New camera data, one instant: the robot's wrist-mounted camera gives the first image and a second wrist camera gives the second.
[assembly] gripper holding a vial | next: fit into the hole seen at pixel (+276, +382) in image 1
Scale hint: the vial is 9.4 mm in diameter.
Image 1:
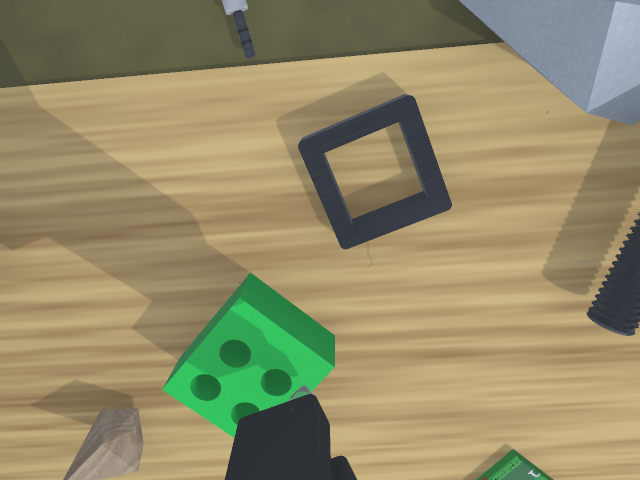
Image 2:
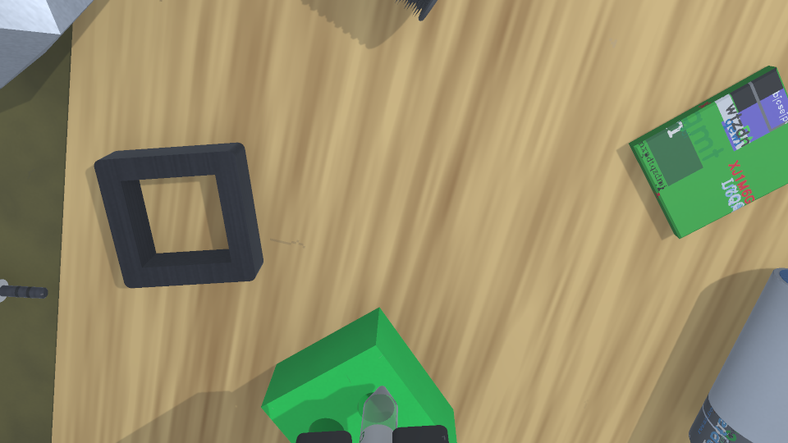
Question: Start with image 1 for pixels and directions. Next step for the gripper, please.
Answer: Move the vial 9.9 mm left and 2.6 mm away from the camera. Then push it straight in.
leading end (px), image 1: x=304, y=388
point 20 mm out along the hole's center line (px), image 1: x=268, y=420
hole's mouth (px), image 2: x=375, y=407
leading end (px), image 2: x=382, y=389
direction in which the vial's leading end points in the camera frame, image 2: [0.02, -0.34, 0.94]
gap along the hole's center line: 4.5 mm
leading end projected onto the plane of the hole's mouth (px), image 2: x=382, y=379
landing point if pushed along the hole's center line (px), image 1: x=304, y=380
